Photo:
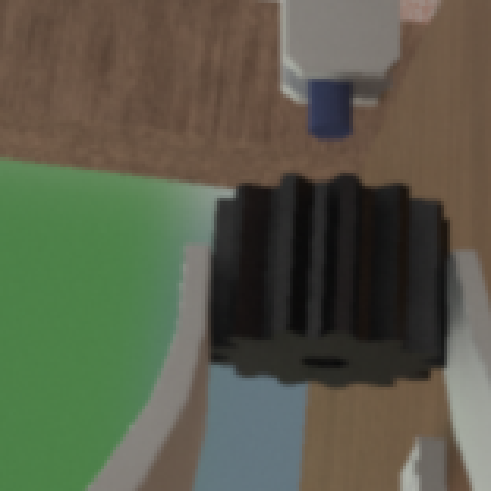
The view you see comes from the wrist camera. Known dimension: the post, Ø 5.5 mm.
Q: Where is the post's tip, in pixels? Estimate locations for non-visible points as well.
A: (330, 132)
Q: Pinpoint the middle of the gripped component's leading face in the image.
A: (332, 215)
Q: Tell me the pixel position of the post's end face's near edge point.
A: (330, 123)
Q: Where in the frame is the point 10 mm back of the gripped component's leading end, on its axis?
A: (328, 295)
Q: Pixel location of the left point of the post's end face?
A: (308, 132)
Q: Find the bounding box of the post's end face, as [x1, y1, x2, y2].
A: [308, 123, 352, 140]
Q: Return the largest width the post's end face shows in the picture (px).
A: 44
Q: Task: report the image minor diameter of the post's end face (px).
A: 17
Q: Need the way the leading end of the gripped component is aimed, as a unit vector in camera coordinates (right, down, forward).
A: [0.07, -0.96, 0.27]
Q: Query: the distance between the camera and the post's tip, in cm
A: 16.5 cm
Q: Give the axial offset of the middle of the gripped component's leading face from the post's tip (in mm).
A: 12
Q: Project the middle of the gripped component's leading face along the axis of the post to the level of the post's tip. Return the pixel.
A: (331, 124)
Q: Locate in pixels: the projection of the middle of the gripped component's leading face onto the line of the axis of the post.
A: (331, 222)
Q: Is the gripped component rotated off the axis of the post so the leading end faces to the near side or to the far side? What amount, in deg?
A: 1° to the far side
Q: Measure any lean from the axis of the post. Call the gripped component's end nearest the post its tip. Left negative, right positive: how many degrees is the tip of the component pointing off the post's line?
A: 2°
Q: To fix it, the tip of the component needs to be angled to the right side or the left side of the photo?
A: It needs to be angled to the left side.
